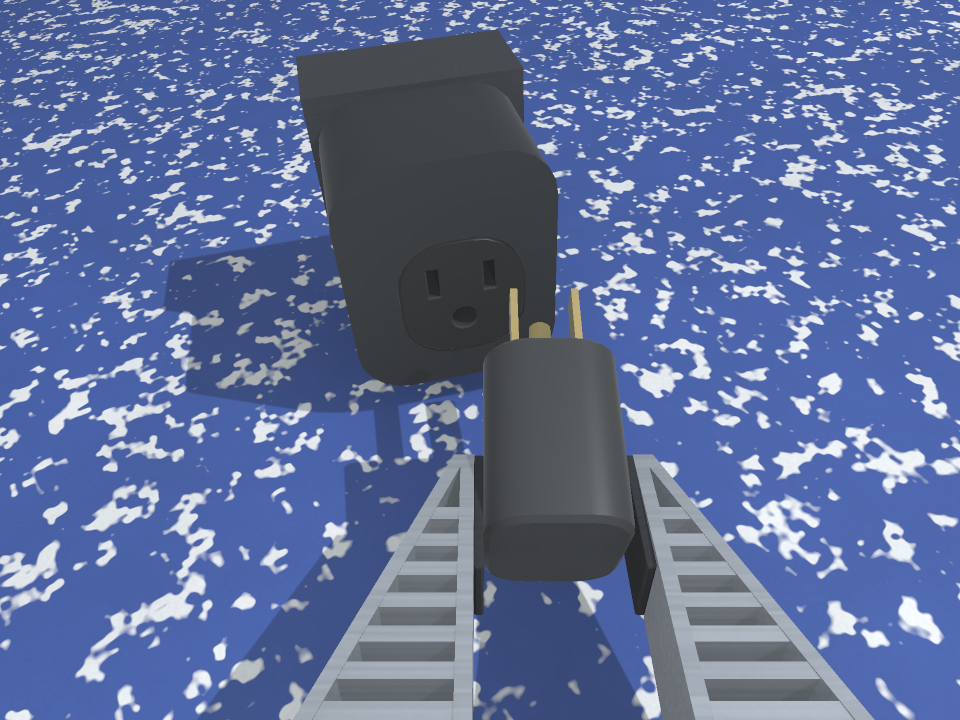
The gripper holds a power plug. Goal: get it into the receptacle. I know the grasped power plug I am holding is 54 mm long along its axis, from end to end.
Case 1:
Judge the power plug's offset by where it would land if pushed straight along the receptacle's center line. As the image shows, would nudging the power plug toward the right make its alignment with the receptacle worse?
Yes
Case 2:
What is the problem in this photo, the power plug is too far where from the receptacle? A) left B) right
B
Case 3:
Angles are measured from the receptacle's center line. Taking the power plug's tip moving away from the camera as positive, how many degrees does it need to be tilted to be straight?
9°
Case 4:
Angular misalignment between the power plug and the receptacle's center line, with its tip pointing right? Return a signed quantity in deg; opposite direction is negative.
16
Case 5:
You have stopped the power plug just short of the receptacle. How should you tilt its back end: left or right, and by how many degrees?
Right, 16°
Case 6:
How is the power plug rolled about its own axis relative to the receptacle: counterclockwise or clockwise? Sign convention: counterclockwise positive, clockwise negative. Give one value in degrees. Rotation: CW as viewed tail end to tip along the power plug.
-1
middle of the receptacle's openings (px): (463,297)
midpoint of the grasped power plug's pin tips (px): (541,311)
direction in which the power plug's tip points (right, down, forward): [0.00, -0.84, 0.55]
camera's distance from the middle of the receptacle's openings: 16.6 cm
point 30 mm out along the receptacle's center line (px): (493,390)
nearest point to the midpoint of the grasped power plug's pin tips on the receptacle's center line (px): (472,327)
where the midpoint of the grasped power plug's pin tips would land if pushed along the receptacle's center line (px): (528,282)
